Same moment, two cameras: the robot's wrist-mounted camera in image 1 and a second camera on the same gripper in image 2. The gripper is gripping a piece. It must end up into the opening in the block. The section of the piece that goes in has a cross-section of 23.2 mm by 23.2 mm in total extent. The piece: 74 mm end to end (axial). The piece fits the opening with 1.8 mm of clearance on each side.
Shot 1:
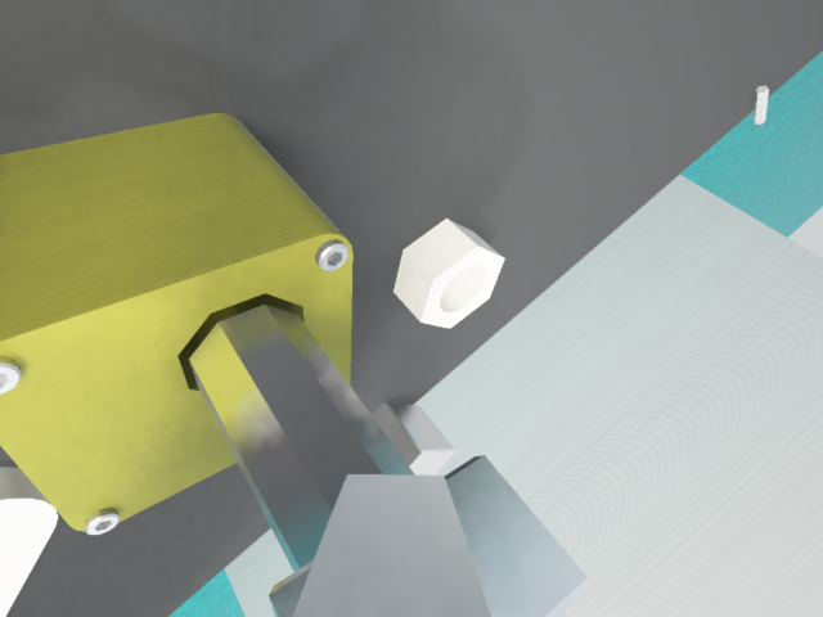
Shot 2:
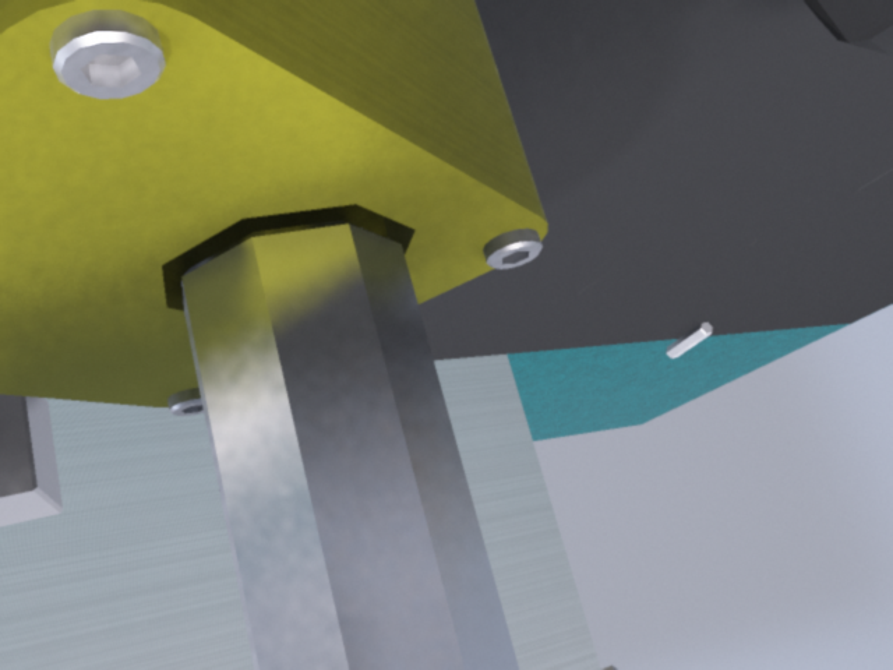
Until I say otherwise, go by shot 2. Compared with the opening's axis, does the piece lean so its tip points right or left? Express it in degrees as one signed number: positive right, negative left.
0

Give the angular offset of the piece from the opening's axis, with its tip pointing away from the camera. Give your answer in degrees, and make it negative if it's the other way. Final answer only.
0

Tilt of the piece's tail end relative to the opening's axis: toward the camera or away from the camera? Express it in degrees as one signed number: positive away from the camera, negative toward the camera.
0
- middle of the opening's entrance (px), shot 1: [247, 347]
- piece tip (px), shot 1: [247, 347]
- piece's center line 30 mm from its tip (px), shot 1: [314, 456]
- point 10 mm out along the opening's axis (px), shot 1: [267, 379]
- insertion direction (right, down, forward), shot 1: [-0.57, -0.62, 0.54]
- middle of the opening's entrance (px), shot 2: [290, 269]
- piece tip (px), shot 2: [290, 270]
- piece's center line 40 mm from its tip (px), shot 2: [377, 642]
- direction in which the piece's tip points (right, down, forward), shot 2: [-0.26, -0.92, 0.29]
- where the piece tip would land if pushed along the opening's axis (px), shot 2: [289, 268]
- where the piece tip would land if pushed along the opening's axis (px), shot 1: [246, 347]

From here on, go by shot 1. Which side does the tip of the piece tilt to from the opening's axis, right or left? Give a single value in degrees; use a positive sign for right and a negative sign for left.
0
